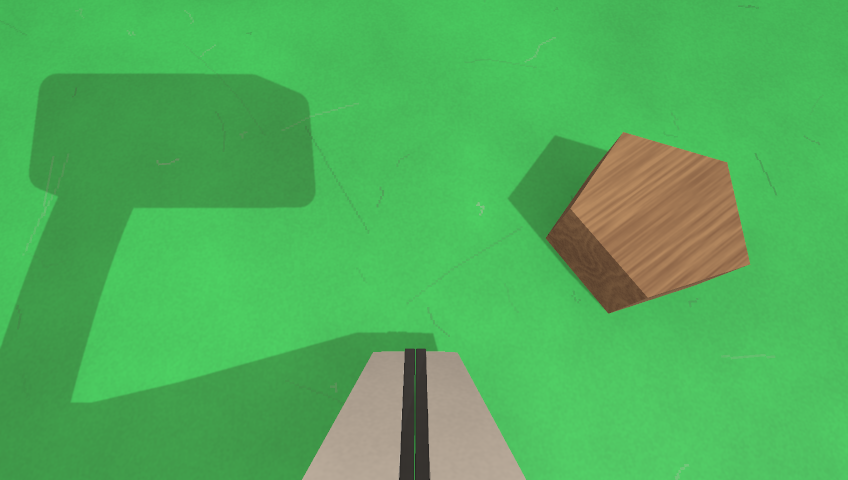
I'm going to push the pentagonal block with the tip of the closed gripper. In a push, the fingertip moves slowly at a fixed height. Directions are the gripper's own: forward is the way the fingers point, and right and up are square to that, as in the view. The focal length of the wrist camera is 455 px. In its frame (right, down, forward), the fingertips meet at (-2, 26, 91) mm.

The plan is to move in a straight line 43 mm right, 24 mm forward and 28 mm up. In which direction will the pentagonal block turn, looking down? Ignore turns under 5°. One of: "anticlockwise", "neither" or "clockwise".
clockwise
